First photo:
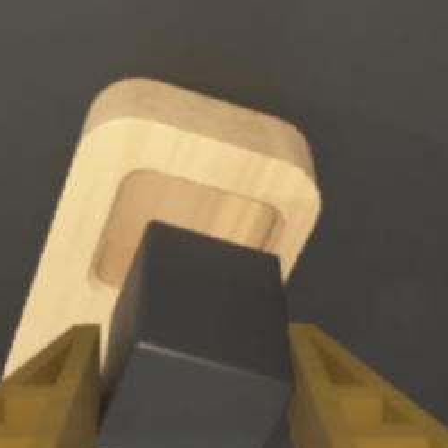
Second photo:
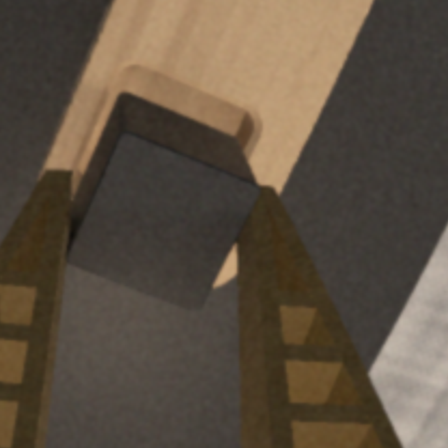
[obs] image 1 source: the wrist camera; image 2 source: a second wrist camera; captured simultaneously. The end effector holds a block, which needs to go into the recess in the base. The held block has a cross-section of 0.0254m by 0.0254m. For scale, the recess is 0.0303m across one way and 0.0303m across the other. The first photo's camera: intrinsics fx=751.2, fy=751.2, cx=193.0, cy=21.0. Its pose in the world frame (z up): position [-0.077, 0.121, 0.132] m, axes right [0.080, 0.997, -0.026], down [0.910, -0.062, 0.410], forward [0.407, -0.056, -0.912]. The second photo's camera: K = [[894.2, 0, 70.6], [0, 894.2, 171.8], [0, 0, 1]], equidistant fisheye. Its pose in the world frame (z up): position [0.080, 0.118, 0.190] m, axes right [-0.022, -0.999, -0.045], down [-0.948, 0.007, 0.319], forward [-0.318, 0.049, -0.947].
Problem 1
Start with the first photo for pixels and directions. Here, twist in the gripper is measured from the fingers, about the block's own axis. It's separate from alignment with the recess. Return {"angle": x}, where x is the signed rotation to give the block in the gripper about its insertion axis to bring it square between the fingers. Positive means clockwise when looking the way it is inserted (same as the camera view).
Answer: {"angle": -19}
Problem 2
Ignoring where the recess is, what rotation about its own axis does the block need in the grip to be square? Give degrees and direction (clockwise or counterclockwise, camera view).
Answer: 19° counterclockwise
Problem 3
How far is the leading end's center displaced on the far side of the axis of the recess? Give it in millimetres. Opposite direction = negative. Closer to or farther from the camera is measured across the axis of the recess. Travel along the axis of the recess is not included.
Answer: 0
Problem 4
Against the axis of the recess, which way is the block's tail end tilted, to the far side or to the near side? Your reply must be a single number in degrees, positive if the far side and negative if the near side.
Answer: 0
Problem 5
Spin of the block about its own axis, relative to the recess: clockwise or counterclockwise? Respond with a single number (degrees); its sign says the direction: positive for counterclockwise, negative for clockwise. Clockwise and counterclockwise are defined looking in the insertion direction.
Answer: 0
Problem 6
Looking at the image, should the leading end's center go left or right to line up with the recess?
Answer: Left
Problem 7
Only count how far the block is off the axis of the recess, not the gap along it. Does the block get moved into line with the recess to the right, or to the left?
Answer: left
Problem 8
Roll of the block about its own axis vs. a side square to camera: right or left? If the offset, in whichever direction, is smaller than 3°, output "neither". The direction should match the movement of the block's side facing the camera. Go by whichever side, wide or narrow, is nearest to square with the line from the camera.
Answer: Right
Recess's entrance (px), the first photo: [183, 251]
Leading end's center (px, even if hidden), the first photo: [193, 286]
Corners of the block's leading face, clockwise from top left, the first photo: [150, 218], [280, 256], [233, 349], [112, 316]
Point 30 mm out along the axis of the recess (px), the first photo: [176, 379]
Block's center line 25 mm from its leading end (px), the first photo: [190, 404]
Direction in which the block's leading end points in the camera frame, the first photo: [0.03, -0.41, 0.91]
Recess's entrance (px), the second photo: [164, 155]
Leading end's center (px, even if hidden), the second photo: [155, 171]
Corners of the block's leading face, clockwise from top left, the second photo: [121, 90], [238, 139], [186, 247], [72, 203]
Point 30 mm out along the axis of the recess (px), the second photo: [173, 207]
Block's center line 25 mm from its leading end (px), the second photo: [161, 219]
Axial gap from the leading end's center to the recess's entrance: 10 mm
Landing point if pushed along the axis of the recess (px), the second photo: [152, 156]
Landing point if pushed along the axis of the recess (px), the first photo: [195, 250]
